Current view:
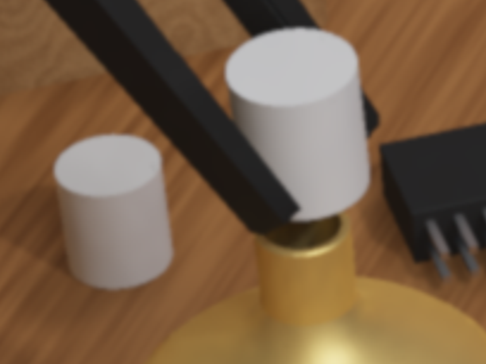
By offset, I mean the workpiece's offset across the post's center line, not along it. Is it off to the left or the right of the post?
right

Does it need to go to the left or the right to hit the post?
left

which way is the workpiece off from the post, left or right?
right
